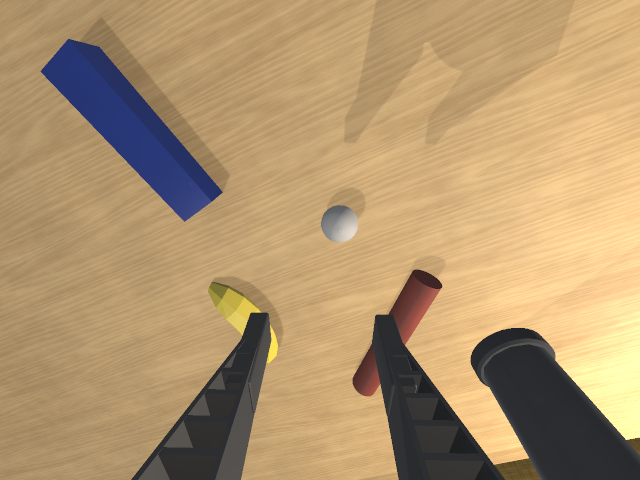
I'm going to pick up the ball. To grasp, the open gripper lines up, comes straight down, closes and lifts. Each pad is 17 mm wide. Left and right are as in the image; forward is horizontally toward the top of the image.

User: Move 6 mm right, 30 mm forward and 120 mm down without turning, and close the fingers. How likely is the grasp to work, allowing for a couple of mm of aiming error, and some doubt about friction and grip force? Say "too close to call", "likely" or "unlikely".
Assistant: unlikely
